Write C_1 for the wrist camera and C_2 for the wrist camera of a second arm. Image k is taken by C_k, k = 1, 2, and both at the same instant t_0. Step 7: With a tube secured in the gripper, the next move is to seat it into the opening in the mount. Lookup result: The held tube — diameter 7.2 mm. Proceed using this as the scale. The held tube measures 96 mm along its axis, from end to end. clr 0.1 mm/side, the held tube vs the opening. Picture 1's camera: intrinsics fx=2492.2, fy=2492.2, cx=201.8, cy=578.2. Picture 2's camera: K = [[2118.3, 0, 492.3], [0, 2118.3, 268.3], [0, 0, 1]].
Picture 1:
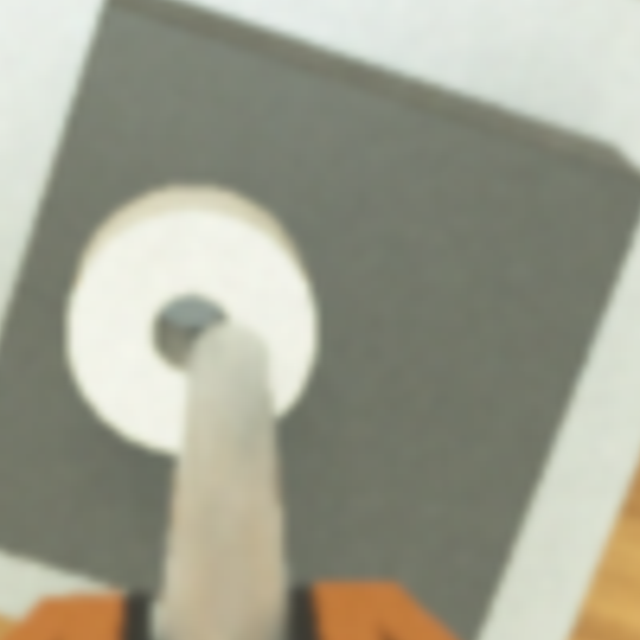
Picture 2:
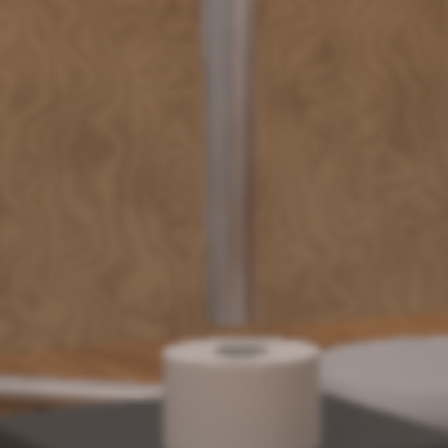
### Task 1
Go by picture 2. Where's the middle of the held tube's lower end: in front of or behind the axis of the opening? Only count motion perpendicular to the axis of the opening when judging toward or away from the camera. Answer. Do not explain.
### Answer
Behind
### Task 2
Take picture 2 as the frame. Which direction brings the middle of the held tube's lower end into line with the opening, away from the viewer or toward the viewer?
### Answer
Toward
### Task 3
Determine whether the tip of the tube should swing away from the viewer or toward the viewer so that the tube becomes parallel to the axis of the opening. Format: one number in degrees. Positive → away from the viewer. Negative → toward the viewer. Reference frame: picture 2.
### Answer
-2
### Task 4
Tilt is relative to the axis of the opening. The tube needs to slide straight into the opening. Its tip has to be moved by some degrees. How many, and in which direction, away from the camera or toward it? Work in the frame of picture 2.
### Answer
2 degrees, toward the camera.
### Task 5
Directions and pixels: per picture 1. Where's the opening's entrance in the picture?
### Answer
(191, 333)
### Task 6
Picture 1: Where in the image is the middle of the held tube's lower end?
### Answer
(230, 362)
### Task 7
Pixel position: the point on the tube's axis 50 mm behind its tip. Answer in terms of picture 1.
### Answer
(226, 513)
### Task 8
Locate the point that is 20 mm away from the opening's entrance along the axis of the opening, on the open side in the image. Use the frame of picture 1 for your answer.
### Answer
(192, 387)
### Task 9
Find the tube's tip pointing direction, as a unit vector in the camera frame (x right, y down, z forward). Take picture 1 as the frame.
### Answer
[0.02, -0.28, 0.96]
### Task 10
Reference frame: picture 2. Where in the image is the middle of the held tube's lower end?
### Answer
(232, 319)
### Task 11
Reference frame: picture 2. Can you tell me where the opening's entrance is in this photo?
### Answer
(241, 350)
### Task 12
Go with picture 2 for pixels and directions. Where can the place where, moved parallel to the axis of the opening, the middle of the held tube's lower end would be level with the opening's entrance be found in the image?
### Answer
(232, 346)
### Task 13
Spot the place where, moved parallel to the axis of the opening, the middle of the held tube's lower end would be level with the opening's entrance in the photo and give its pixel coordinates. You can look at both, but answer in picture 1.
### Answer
(229, 352)
